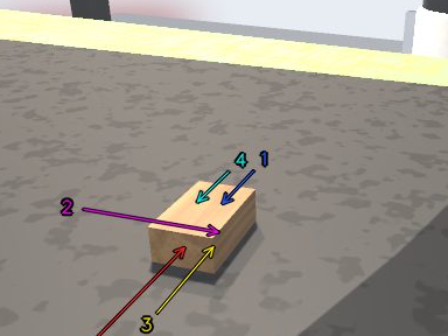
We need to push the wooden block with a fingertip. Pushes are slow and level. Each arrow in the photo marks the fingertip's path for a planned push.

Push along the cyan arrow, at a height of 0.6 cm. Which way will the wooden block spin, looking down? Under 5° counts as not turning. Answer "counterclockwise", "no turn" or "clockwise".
counterclockwise
